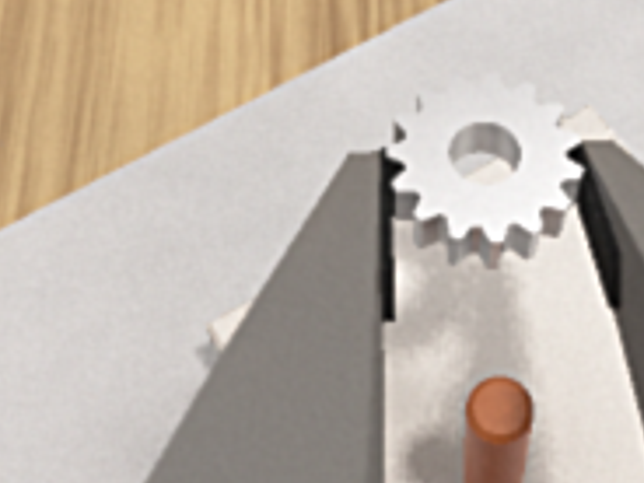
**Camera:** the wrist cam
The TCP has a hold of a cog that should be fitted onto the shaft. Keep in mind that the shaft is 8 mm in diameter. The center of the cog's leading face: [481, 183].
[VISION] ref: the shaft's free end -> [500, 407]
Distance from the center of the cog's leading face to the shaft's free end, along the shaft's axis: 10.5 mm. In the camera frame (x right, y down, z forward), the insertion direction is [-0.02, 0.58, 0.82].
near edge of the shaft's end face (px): [498, 434]
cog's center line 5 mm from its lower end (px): [483, 162]
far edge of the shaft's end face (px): [501, 380]
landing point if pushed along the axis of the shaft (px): [479, 223]
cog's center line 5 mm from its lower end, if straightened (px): [482, 162]
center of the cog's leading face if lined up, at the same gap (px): [503, 374]
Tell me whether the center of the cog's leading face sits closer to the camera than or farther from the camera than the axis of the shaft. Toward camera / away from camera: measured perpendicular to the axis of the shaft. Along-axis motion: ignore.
farther
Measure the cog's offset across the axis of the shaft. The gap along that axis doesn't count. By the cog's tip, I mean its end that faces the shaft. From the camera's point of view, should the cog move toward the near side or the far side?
Toward the near side.
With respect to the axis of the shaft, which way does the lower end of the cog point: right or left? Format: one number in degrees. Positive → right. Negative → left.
-2
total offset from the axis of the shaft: 23.6 mm
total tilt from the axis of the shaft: 2 degrees
